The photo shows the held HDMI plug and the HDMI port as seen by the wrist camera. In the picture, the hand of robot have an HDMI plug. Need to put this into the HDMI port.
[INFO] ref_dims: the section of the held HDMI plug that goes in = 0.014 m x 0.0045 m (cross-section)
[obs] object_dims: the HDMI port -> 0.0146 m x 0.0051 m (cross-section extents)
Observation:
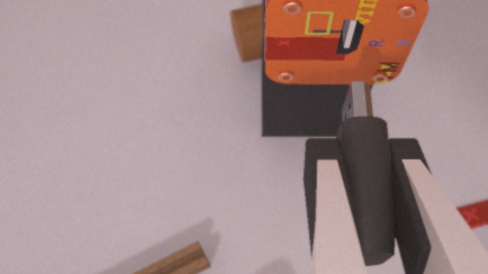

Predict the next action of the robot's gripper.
It's lined up and straight, so guide it straight in.

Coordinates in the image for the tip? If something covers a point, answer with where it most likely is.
(356, 95)

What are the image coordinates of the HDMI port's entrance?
(350, 37)

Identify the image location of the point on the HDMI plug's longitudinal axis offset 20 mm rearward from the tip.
(362, 180)

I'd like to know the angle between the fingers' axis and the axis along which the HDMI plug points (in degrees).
32°

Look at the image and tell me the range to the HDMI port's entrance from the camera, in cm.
12.7 cm

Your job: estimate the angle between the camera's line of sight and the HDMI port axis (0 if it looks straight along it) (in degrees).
56°

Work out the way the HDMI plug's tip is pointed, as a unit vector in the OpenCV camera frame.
[0.00, -0.93, 0.37]

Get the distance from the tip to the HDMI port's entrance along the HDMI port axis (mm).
15.7 mm

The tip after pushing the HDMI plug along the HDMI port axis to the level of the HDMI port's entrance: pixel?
(350, 37)

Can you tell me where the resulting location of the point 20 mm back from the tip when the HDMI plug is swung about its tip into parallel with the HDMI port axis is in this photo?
(362, 180)
